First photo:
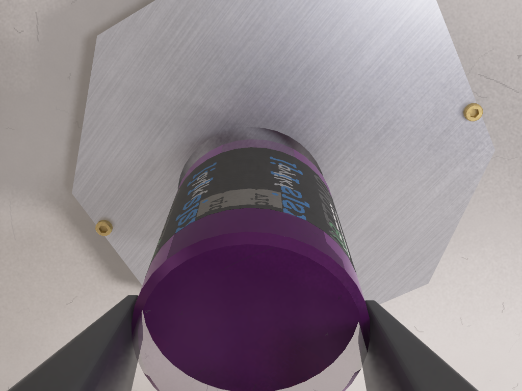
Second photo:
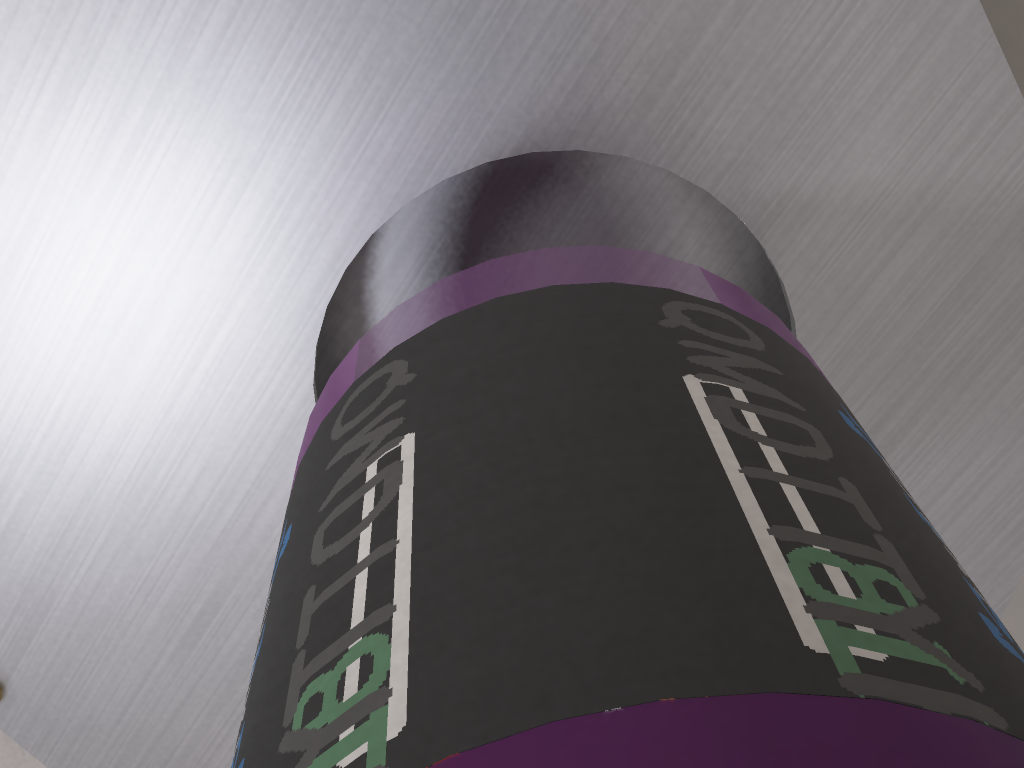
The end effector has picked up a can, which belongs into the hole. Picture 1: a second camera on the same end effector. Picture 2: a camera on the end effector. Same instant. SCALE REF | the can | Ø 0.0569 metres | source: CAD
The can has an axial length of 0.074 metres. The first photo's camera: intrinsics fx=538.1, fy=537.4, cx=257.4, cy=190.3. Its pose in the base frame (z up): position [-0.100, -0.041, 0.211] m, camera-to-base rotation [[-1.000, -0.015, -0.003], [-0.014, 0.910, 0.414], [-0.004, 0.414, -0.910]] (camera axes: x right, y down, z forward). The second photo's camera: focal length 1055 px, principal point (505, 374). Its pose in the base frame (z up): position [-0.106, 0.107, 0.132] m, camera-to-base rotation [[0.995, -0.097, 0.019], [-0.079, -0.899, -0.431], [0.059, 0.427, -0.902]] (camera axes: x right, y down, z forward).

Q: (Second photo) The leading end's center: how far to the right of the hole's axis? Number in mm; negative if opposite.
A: -1.3
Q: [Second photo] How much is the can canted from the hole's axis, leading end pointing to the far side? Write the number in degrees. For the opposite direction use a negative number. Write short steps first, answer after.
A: Leading end at (568, 491)
30 mm back along its center line: (610, 697)
If it were straight, that would be at (610, 687)
The difference has a component of 10.3 px to the far side
At about 9.49 px/mm, that's 10.3 / 9.49 = 1.1 mm
Its rear end leans asin(1.1 / 30) = 2° that way, so its leading end points to the near side
Answer: -2
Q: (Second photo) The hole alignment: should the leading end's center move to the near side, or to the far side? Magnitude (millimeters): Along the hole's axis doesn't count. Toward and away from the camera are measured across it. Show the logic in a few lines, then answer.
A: The second photo: leading end at (568, 491), hole at (558, 391)
The first photo: leading end at (253, 213), hole at (251, 198)
Let g be the gap along the axis, d the offset away from the second photo's camera, and s the offset to the right in the second photo
s ≈ -1.3 mm
In the second photo it looks 10.6 mm out along the axis: 0.45 g + 0.89 d + 0.01 s = 10.6
In the first photo it looks 5.4 mm out along the axis: 0.43 g - 0.89 d + 0.14 s = 5.4
Solving: g = 18.4 mm, d = 2.6 mm
Answer: 2.6 mm to the near side
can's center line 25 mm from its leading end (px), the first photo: (253, 245)
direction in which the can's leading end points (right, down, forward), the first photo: [0.00, -0.38, 0.93]
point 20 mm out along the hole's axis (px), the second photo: (578, 476)
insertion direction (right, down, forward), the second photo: [-0.06, -0.43, 0.90]
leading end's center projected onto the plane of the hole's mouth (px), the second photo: (551, 411)
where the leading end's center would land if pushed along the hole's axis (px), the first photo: (254, 191)
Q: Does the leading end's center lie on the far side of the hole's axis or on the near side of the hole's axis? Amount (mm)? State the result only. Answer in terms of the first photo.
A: 2.7 mm to the near side
